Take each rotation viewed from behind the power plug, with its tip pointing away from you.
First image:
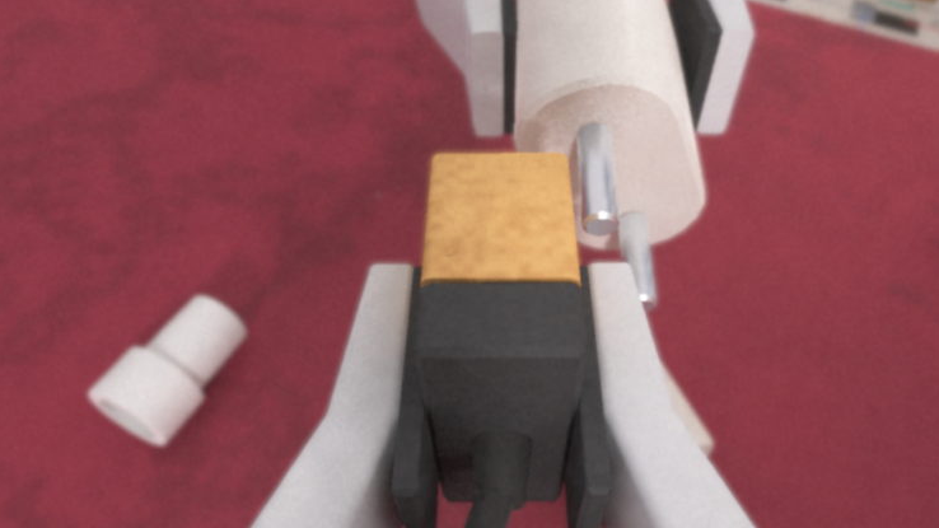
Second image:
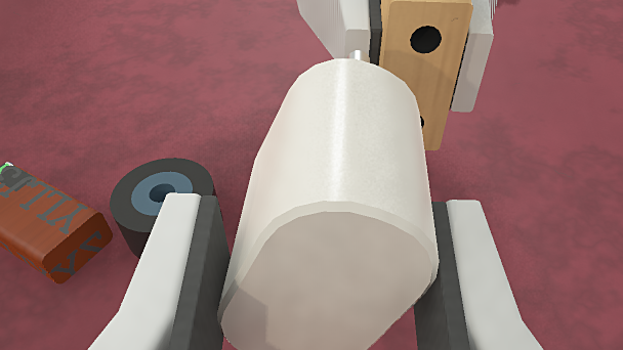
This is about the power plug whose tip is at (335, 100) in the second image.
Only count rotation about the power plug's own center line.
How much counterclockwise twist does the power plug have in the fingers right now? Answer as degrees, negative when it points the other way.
-24
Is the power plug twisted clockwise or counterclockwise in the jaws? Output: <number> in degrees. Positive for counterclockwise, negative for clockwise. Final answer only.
-24
